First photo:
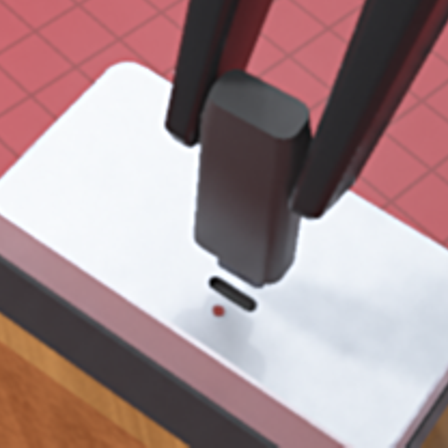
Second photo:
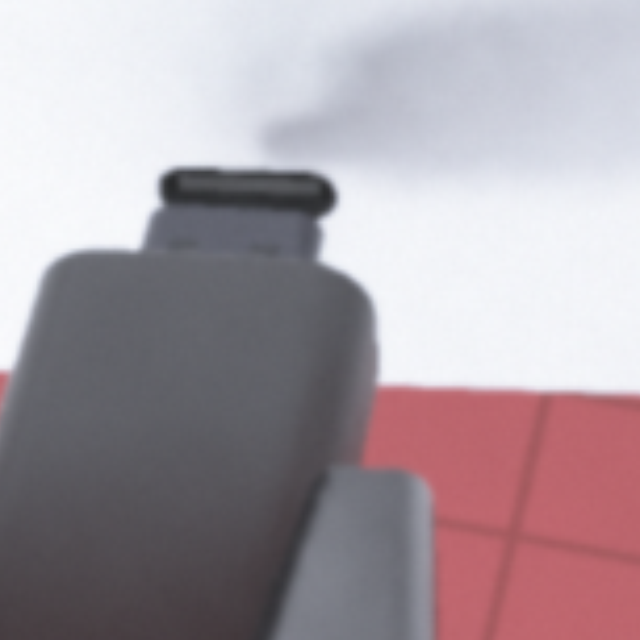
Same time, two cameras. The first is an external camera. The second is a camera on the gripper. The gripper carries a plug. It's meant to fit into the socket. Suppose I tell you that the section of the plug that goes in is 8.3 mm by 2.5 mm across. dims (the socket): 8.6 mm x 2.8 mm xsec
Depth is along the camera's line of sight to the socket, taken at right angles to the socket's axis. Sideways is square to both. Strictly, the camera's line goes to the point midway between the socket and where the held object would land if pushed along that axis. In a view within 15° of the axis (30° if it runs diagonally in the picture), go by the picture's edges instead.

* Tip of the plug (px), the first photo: [240, 273]
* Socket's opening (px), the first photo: [232, 293]
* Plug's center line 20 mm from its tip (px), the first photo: [249, 198]
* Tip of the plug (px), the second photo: [237, 226]
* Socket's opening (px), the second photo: [247, 193]
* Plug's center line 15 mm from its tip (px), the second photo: [184, 435]
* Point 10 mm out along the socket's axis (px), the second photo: [224, 309]
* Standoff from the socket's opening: 4.5 mm
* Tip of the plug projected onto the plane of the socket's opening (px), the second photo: [247, 175]
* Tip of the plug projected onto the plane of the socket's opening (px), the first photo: [236, 289]
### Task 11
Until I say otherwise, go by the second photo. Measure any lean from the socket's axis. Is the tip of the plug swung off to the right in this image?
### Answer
Yes.
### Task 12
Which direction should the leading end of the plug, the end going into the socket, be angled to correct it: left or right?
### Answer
left
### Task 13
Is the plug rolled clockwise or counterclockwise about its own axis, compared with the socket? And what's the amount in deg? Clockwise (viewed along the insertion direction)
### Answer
1° counterclockwise
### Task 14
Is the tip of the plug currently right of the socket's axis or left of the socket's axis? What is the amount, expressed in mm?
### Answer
0.2 mm left
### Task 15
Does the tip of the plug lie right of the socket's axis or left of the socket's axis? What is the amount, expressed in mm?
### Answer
0.2 mm left
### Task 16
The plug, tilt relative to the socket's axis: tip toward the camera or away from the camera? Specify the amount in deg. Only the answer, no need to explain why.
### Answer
6° toward
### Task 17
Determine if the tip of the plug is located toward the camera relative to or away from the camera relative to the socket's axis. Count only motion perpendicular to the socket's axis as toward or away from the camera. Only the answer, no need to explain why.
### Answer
Toward
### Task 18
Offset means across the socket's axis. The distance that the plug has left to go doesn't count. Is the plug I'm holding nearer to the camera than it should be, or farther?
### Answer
It's nearer than it should be.
